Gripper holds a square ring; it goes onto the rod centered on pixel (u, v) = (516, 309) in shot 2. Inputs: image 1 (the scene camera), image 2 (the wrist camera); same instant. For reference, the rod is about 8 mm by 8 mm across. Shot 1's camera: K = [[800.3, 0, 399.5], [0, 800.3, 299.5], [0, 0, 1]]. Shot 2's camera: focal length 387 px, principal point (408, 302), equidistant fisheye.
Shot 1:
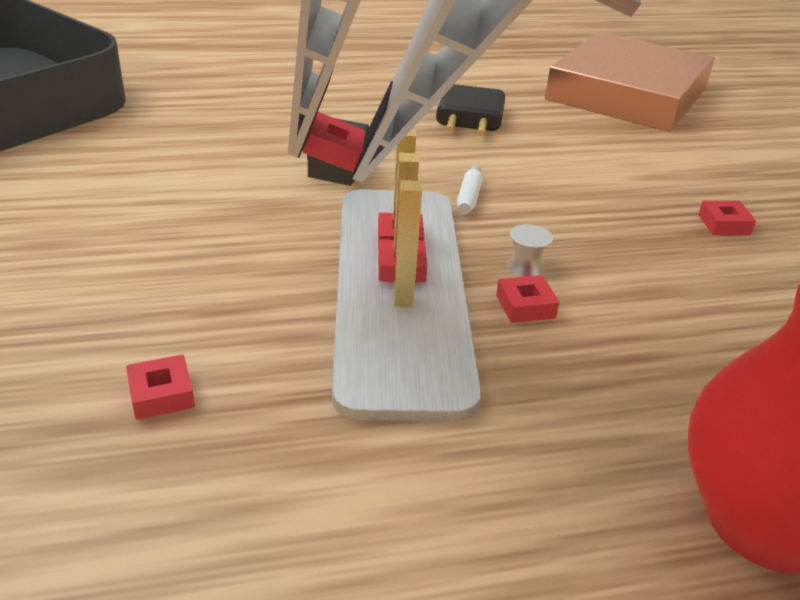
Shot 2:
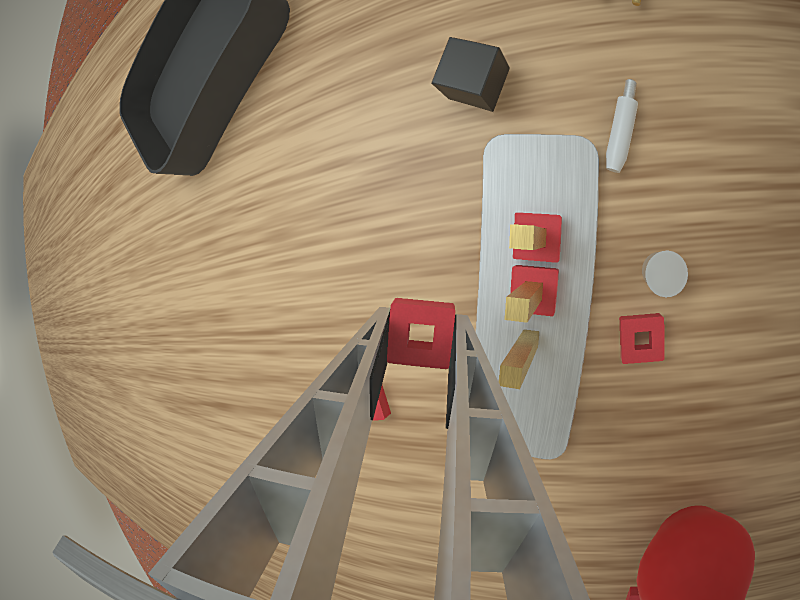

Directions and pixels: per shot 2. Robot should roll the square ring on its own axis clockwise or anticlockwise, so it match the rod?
anticlockwise

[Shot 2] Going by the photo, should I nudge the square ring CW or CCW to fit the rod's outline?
Nudge it 3.3° CCW.

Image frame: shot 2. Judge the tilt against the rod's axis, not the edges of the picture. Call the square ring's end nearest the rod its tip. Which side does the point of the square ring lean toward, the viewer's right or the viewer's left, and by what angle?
The viewer's left, 19.8°

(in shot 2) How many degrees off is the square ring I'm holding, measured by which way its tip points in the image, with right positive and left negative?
-19.8°

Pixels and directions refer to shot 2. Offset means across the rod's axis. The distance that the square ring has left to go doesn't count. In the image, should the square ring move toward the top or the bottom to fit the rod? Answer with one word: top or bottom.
top

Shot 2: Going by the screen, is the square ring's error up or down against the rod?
The error is down on the screen.

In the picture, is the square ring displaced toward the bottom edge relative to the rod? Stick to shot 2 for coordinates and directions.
Yes

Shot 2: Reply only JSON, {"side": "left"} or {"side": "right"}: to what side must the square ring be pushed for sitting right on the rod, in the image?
{"side": "right"}

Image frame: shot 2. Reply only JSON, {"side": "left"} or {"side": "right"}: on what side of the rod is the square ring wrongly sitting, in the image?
{"side": "left"}
